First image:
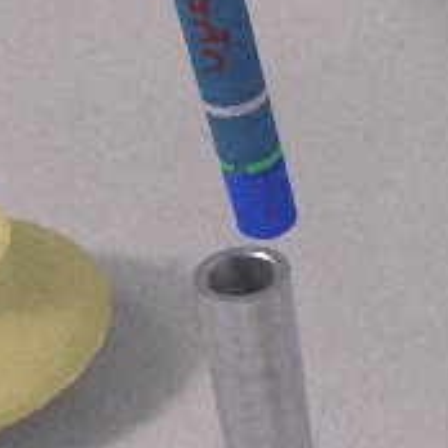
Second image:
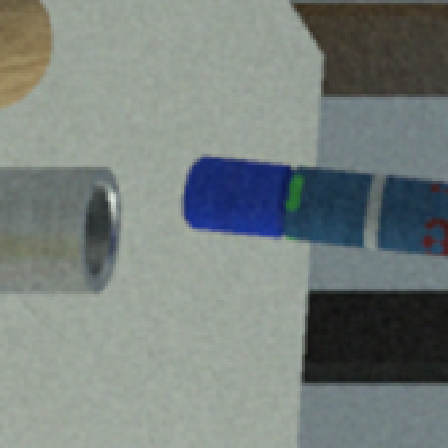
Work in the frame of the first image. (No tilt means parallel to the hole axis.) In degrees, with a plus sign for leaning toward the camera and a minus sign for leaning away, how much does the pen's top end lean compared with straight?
+3.2°

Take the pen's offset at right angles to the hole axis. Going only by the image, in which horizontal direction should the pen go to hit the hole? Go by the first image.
Leftward

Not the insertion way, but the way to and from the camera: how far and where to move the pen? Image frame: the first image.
2.3 mm farther from the camera

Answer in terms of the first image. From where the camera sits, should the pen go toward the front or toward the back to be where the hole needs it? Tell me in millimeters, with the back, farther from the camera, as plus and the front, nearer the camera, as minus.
+2.3 mm

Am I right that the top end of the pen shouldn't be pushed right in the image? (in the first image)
No

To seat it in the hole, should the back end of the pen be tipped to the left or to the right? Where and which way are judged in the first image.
right
